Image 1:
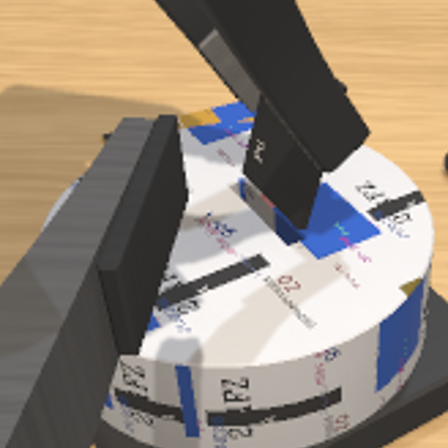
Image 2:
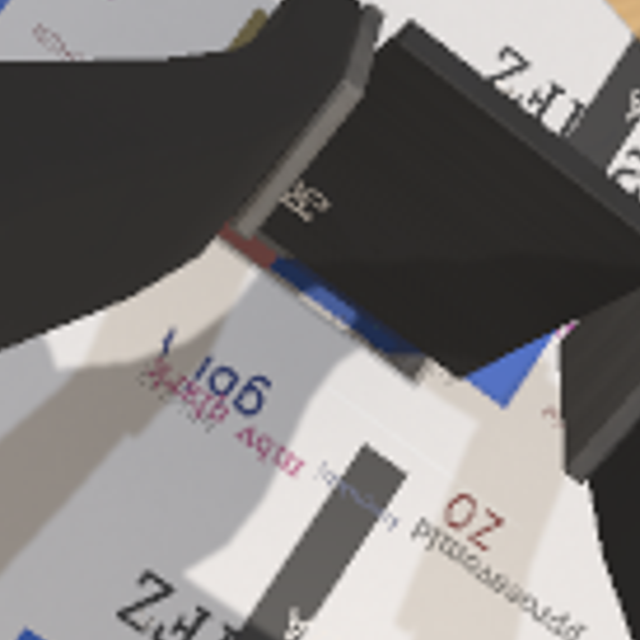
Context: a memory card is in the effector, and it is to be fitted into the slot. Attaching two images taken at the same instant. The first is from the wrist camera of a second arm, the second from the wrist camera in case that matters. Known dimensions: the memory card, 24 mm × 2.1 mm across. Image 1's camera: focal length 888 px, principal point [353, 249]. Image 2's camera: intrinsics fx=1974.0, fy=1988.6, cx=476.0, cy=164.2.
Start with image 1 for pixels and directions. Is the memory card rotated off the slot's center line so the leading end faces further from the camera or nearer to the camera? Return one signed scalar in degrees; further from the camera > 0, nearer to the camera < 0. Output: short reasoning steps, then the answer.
Leading end at [272, 200]
10 mm back along its center line: [283, 159]
If it were straight, that would be at [270, 161]
The difference has a component of 3.6 px further from the camera
At about 2.7 px/mm, that's 3.6 / 2.7 = 1.3 mm
Its rear end leans asin(1.3 / 10) = 7° that way, so its leading end points nearer to the camera
Answer: -7
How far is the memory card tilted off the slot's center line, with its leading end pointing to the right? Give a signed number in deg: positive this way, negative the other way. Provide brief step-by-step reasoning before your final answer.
Leading end at [272, 200]
10 mm back along its center line: [283, 159]
If it were straight, that would be at [270, 161]
The difference has a component of 13.0 px to the right
At about 4.84 px/mm, that's 13.0 / 4.84 = 2.7 mm
Its rear end leans asin(2.7 / 10) = 16° that way, so its leading end points to the left
Answer: -16
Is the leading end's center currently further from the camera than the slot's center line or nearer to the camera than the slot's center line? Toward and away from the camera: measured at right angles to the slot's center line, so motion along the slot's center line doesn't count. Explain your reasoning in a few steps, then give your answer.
Image 1: leading end at [272, 200], slot at [265, 210]
Image 2: leading end at [344, 280], slot at [300, 267]
Let g be the gap along the axis, d the offset away from image 1's camera, and s the offset to the right in image 1
s ≈ 1.7 mm
In image 1 it looks 1.9 mm out along the axis: 0.8 g + 0.6 d = 1.9
In image 2 it looks 1.7 mm across the axis (down is positive): -0.97 d - 0.24 s = 1.7
Solving: g = 4.0 mm, d = -2.2 mm
Answer: nearer
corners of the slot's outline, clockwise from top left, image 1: [228, 184], [244, 178], [304, 237], [288, 244]
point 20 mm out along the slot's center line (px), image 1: [260, 131]
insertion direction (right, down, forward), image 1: [-0.02, 0.77, 0.64]
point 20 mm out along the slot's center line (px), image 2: [366, 253]
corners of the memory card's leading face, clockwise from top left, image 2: [227, 178], [469, 359], [457, 380], [214, 198]
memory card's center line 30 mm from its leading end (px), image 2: [535, 153]
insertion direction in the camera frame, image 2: [-0.31, 0.10, 0.94]
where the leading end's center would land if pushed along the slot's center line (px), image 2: [331, 283]
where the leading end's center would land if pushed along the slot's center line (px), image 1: [273, 215]
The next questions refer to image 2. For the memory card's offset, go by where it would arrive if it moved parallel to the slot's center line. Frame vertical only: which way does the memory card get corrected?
Toward the top
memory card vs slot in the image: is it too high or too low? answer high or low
low
